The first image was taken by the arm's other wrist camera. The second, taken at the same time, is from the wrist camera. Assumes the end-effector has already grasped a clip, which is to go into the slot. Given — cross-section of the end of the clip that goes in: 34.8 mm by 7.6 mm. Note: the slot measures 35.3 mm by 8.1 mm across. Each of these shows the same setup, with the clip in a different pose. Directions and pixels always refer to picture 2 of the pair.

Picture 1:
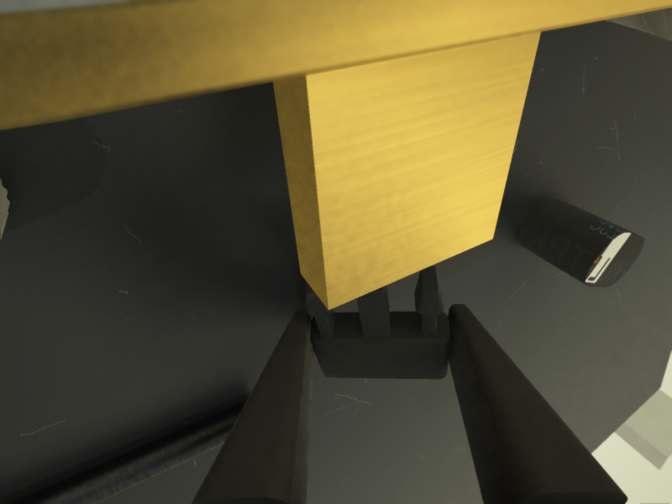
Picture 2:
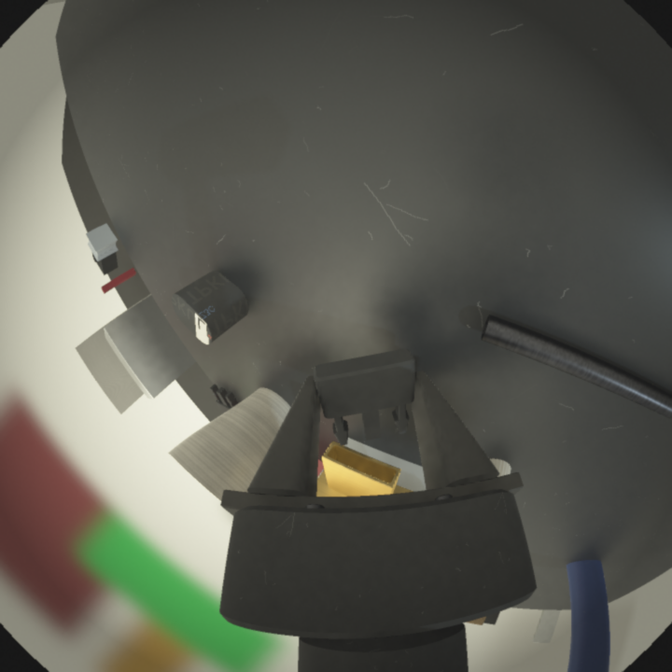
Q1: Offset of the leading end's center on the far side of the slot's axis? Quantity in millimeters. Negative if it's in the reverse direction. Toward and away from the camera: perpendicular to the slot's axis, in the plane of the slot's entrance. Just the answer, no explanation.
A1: 9.7
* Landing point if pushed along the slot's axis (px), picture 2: [370, 447]

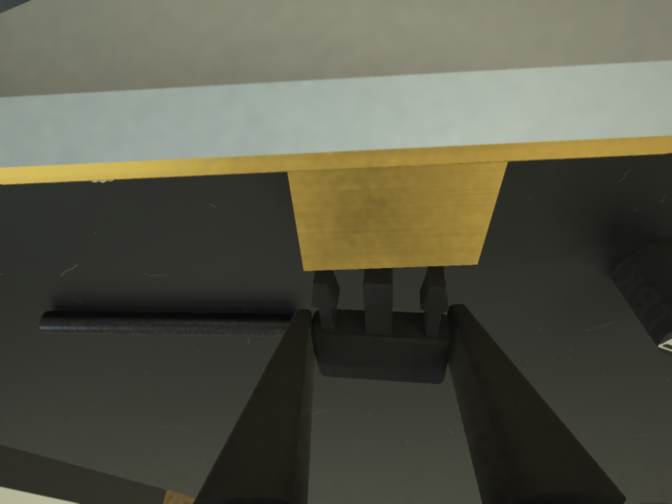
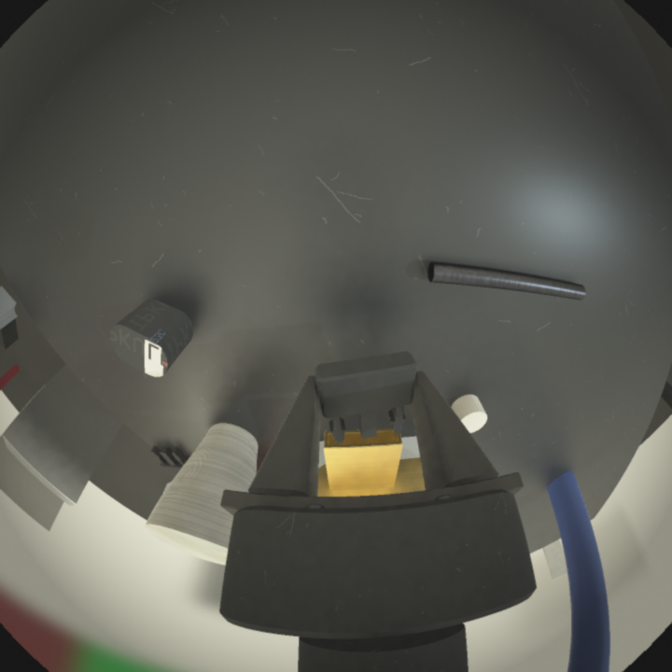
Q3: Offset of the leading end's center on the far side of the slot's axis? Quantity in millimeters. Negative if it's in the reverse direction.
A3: -1.3
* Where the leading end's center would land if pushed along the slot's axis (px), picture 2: [367, 440]

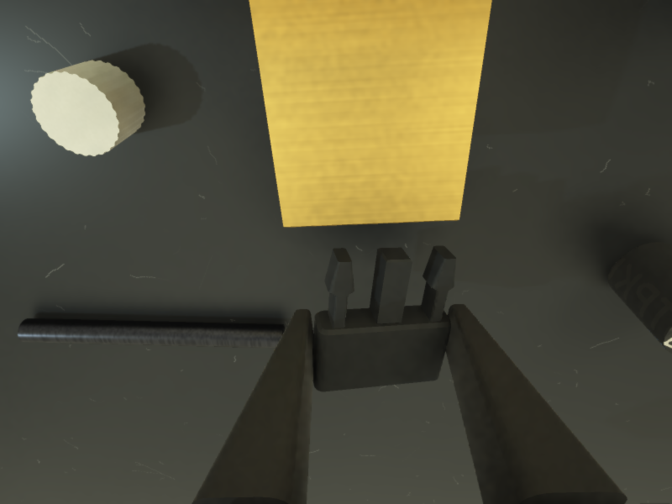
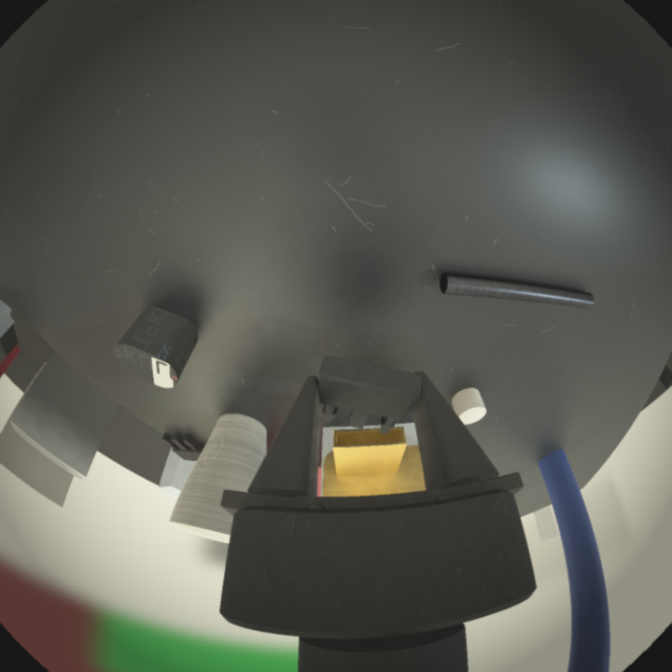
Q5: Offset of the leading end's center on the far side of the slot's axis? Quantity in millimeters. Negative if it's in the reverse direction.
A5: 1.4
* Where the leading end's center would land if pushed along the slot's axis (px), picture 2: [356, 434]

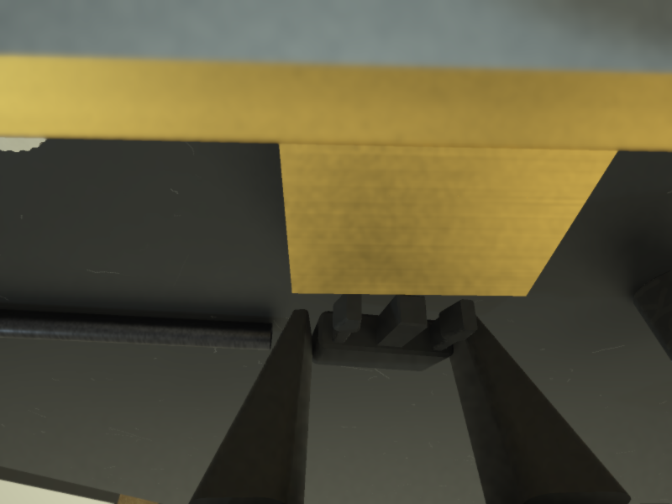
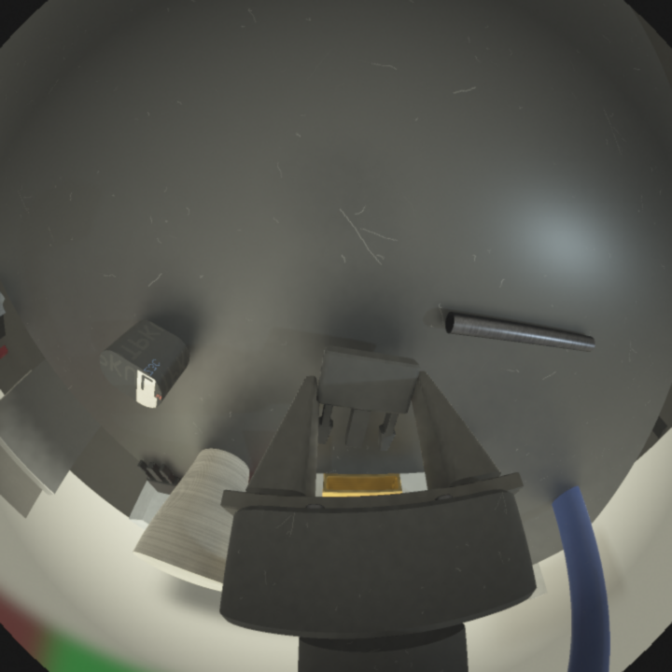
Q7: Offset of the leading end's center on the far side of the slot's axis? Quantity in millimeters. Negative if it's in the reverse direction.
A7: 6.7
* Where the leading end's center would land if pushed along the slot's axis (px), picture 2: [349, 470]

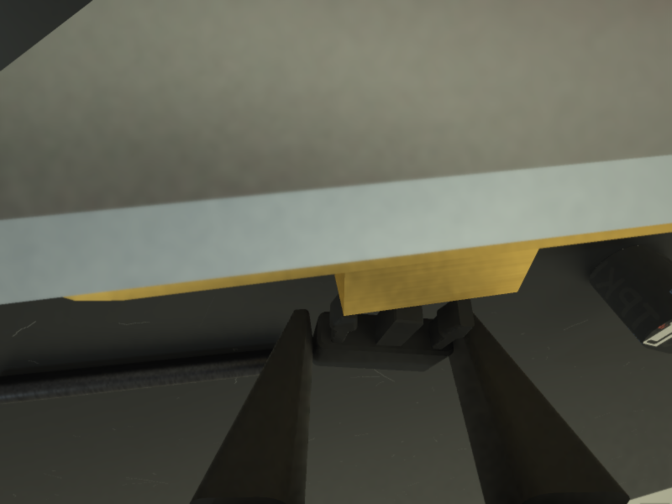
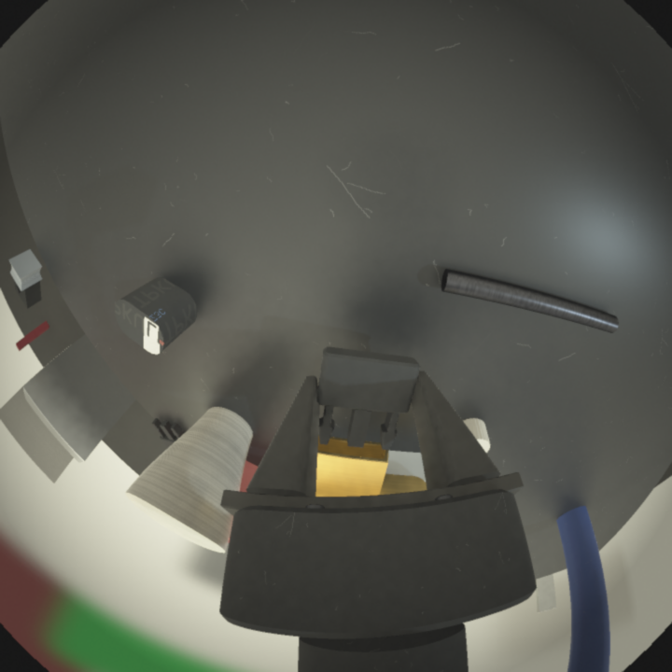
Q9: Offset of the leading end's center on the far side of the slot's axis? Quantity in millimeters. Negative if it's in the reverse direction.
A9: -1.1
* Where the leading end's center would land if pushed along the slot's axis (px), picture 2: [354, 450]
